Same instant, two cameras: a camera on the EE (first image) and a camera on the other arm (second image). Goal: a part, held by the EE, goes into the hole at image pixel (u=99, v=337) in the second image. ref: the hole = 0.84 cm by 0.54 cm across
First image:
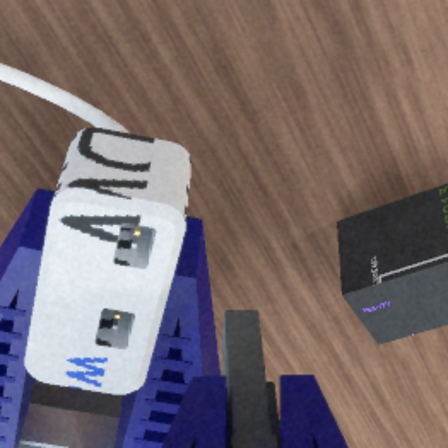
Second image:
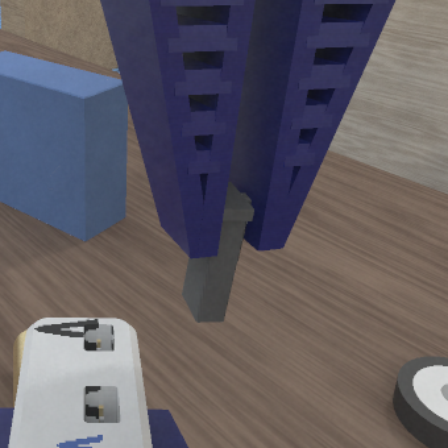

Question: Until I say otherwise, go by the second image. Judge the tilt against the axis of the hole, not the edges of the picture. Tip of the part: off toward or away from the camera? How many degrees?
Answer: Away, 5.1°
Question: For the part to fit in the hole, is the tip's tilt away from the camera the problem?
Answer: Yes
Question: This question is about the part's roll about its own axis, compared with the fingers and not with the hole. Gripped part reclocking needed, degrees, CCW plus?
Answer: +4.6°
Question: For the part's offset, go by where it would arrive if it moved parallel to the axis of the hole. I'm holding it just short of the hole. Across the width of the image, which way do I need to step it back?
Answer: To the left.
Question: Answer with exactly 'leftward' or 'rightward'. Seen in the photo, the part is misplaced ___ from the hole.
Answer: rightward
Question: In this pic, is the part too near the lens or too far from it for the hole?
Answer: Too near
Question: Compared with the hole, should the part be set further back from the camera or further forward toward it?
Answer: Further back
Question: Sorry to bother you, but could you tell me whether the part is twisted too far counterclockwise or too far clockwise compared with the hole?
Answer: Counterclockwise
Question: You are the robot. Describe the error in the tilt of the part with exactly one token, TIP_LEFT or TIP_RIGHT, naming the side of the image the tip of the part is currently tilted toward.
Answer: TIP_LEFT
